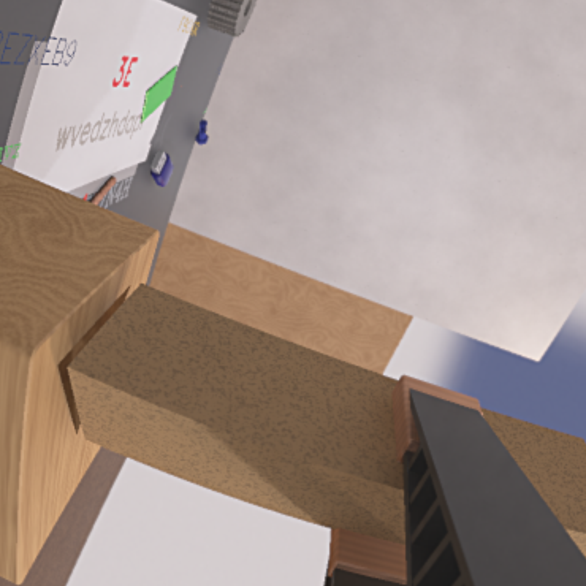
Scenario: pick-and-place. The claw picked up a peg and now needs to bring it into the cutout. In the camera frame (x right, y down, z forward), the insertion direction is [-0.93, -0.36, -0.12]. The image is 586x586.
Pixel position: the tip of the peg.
(99,363)
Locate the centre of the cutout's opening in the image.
(89,361)
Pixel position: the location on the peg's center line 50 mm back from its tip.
(317,447)
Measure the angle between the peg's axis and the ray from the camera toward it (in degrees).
77°
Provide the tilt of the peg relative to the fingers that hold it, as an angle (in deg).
90°
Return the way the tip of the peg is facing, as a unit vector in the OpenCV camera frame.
[-0.93, -0.36, -0.12]
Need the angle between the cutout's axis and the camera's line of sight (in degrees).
76°
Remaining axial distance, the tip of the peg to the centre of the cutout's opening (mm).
3.9 mm
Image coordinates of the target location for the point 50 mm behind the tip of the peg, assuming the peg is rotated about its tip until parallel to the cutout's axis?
(317,447)
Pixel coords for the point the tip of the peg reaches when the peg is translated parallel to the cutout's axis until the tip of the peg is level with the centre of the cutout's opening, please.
(83,356)
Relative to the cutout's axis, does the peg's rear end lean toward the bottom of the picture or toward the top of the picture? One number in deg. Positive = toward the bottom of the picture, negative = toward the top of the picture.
0
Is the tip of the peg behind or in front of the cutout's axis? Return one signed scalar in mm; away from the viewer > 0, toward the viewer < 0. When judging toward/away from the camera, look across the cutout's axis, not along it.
-7.2
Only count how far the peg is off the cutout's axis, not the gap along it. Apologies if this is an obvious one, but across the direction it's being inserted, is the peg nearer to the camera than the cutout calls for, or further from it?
nearer
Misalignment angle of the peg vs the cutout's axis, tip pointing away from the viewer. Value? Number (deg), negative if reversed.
0
